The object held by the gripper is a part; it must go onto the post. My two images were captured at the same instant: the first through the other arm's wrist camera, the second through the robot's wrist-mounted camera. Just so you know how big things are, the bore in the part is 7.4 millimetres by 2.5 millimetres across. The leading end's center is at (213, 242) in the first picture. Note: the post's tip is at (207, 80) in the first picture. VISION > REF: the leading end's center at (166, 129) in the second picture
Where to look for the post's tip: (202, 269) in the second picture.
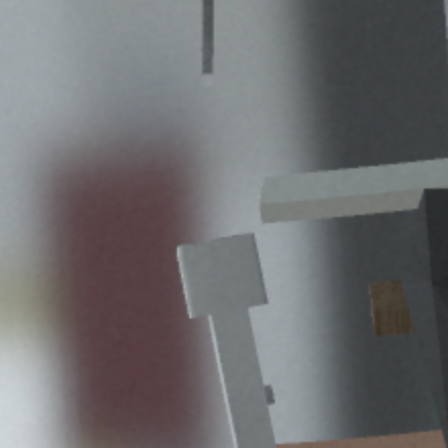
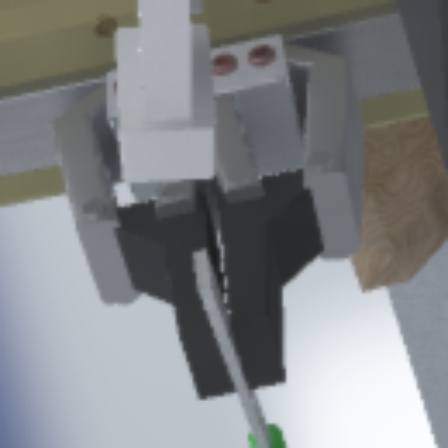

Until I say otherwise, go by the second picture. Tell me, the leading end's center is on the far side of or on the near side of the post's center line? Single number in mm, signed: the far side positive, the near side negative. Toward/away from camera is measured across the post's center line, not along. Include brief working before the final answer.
The second picture: leading end at (166, 129), post at (202, 269)
The first picture: leading end at (213, 242), post at (207, 80)
Let g be the gap along the axis, d the offset away from the second picture's camera, and s the offset to the right in the second picture
s ≈ 1.8 mm
In the second picture it looks 20.1 mm out along the axis: 0.57 g + 0.82 d - 0.01 s = 20.1
In the first picture it looks 28.1 mm out along the axis: 0.94 g - 0.33 d - 0.07 s = 28.1
Solving: g = 31.1 mm, d = 2.9 mm
Answer: 2.9
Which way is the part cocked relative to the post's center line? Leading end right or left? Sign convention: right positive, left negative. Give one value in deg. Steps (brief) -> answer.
Leading end at (166, 129)
20 mm back along its center line: (163, 40)
If it were straight, that would be at (133, 34)
The difference has a component of 26.3 px right
At about 7.72 px/mm, that's 26.3 / 7.72 = 3.4 mm
Its rear end leans asin(3.4 / 20) = 10° that way, so its leading end points left
Answer: -10
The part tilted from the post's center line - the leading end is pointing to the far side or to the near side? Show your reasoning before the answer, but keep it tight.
If it were straight, the part would be seen about 41° from end-on
It's seen about 35° from end-on
Its rear end leans 41 - 35 = 6° to the near side, so its leading end points to the far side
Answer: Far side
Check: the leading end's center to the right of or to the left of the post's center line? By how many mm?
Right, 1.8 mm
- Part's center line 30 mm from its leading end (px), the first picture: (247, 412)
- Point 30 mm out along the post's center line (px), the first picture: (206, 240)
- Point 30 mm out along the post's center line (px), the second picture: (160, 152)
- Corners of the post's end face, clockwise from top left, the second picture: (192, 252), (206, 249), (211, 286), (197, 289)
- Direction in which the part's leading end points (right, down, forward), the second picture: [0.00, 0.65, 0.76]
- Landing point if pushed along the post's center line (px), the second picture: (208, 251)
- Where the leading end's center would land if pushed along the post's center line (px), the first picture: (214, 74)
